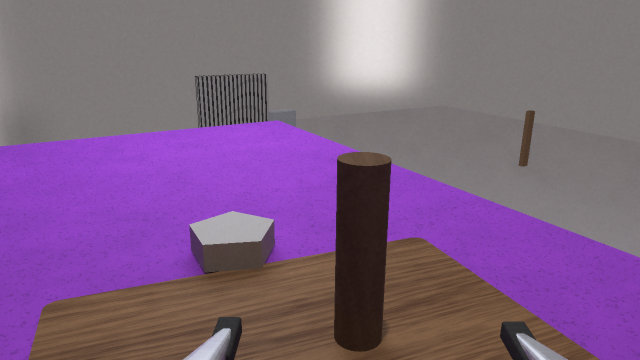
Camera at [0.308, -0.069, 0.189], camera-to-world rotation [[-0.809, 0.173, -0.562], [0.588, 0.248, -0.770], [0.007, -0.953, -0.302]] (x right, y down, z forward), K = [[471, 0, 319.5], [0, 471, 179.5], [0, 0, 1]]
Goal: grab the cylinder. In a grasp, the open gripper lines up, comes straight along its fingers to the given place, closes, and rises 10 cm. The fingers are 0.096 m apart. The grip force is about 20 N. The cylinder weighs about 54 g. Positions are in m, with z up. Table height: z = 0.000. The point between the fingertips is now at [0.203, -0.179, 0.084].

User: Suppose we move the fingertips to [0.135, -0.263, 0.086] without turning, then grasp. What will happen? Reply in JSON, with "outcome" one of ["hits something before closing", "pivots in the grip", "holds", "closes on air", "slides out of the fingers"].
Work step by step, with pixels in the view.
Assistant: Open fingertips: [280, 214] and [443, 216]
Their height above the table: 0.086 m
Way in: clear.
The fingers overlap it by 0.013 m from their tips.
Width at the pads: 0.029 m
Once gripped, the pads press on it about 15° from head-on.
Weight: about 54 g
Center of mass: [360, 252]
The pads can hold that.
Answer: {"outcome": "holds"}

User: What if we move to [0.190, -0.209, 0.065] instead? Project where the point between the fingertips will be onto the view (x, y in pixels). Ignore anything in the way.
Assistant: [346, 320]

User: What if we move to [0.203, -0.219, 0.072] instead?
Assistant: [308, 305]
